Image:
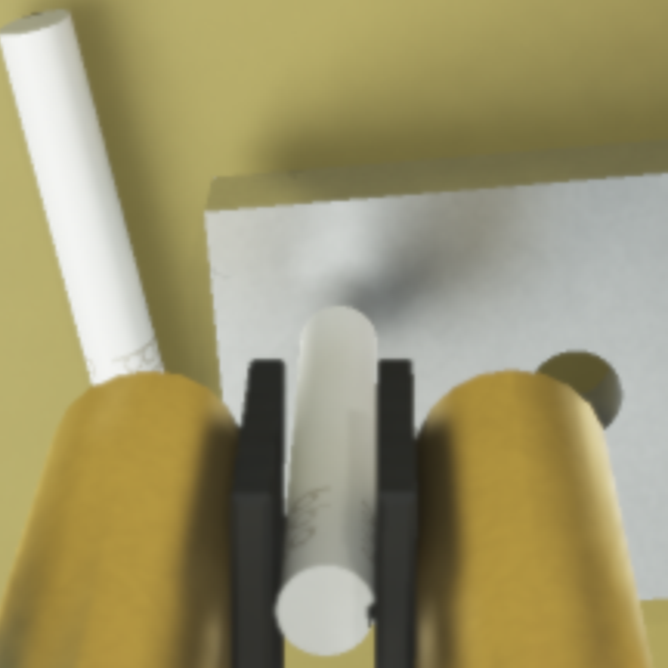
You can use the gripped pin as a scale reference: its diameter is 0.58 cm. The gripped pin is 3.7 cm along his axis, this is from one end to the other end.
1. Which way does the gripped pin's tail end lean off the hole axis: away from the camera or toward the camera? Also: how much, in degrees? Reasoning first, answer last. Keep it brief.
If it were straight, the gripped pin would be seen about 25° from end-on
It's seen about 25° from end-on
Its tail end leans 25 - 25 = 0°
Answer: 0 degrees
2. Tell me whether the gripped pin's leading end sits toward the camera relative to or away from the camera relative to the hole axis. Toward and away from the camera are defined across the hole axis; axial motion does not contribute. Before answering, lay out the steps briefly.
Tip at [338, 342], hole at [574, 395]
Gap along the axis ≈ 3.5 mm
Pushed straight in, it lands at [339, 322]
Its miss has a component of 92.3 px toward the camera
Scale that way ≈ 11.99 px/mm
Offset = 92.3 / 11.99 = 7.7 mm
Answer: Toward
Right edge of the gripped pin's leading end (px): [376, 338]
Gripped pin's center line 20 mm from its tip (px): [332, 469]
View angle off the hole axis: 26 degrees
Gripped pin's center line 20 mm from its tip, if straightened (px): [332, 469]
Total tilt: 0 degrees
